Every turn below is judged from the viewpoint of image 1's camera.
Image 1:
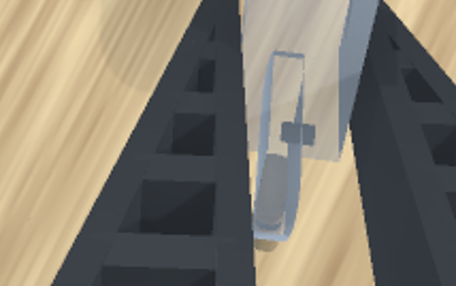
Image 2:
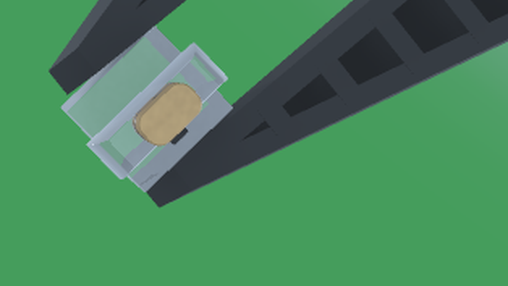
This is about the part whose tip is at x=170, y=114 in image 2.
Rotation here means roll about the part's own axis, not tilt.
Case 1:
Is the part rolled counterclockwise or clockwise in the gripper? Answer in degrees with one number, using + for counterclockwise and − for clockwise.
-5
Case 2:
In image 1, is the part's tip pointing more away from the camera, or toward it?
Away
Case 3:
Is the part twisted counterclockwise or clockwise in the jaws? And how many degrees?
Clockwise, 5°
